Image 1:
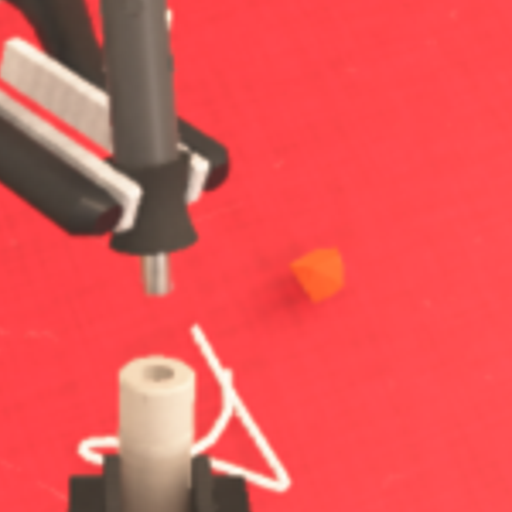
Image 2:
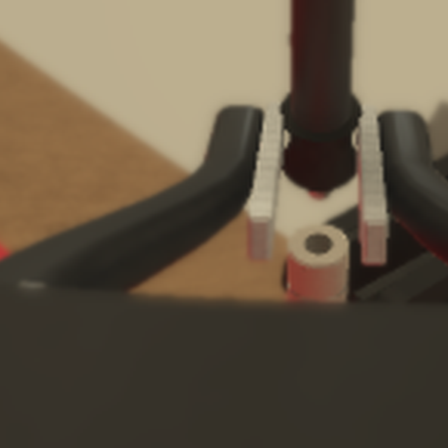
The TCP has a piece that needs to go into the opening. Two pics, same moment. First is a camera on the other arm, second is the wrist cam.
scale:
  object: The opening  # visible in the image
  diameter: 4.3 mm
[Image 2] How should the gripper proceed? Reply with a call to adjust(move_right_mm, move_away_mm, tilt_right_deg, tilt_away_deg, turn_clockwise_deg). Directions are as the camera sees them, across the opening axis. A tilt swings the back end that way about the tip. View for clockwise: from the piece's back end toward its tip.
adjust(0.1, 0.2, 1, 8, 0)

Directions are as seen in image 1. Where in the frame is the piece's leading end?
[157, 290]

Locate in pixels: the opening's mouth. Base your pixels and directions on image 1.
[156, 373]

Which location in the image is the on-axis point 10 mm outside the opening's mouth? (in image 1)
[158, 297]

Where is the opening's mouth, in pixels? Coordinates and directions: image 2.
[318, 243]

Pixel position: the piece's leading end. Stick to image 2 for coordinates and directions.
[319, 190]

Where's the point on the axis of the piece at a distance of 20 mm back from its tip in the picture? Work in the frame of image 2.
[321, 87]

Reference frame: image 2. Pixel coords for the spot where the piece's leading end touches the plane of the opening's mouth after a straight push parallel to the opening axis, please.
[317, 244]

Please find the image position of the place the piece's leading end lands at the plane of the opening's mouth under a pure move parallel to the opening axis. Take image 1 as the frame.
[156, 372]
